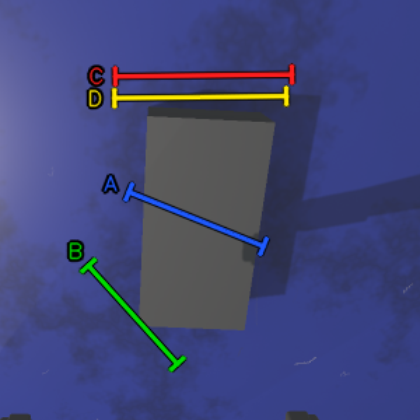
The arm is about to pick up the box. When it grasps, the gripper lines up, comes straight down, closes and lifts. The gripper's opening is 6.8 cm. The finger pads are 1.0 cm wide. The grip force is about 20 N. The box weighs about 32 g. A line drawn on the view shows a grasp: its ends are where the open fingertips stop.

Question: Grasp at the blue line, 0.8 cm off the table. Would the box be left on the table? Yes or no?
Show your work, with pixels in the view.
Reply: Open fingertips: [129, 191] and [263, 246]
Way in: clear.
The fingers overlap it by 2.0 cm from their tips.
Width at the pads: 5.5 cm
Once gripped, the pads press on it about 20° from head-on.
Weight: about 32 g
Center of mass: [197, 222], 0.1 cm horizontally from the middle of where it's gripped
The pads can hold that.
Answer: No
